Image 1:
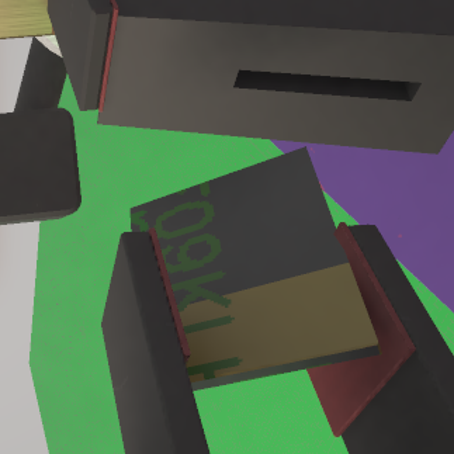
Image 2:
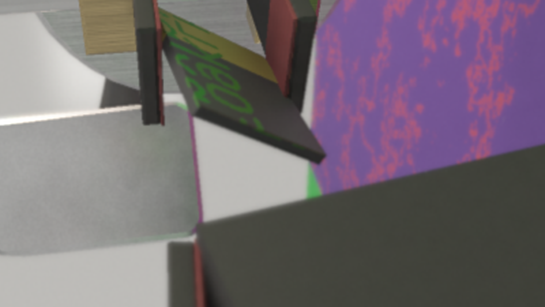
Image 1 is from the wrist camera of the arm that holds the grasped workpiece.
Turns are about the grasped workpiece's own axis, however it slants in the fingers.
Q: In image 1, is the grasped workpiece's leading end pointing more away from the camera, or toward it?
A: Away
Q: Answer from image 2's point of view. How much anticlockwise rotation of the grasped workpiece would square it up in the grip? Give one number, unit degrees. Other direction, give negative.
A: 32
